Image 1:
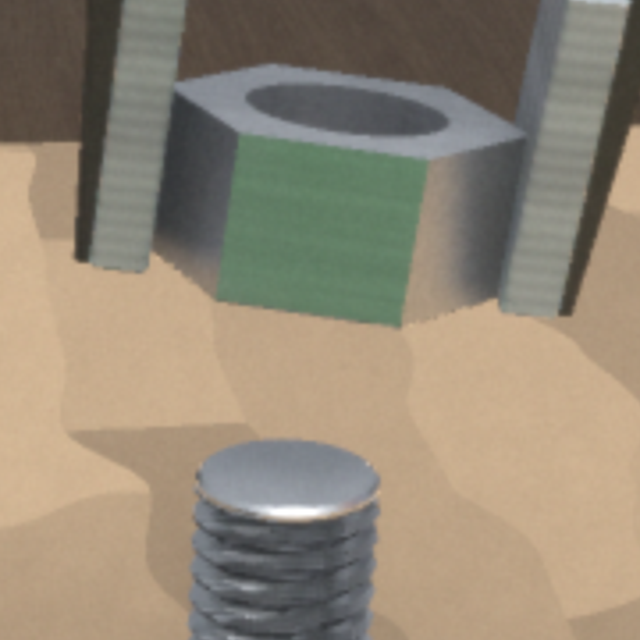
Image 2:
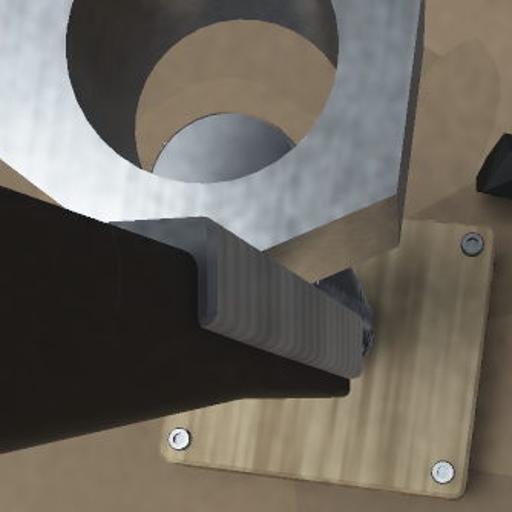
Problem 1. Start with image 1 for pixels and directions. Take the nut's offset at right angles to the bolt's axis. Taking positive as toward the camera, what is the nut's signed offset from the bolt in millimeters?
-9.0 mm
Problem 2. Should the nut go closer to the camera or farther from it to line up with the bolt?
Closer
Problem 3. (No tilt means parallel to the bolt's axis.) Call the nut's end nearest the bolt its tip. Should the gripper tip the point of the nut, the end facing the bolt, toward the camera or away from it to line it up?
Away from it
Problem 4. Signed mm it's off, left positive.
-2.6 mm
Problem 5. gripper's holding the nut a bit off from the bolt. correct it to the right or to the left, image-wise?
to the left
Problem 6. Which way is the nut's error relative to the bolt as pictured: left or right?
Right
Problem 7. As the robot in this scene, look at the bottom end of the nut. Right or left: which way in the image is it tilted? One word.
left
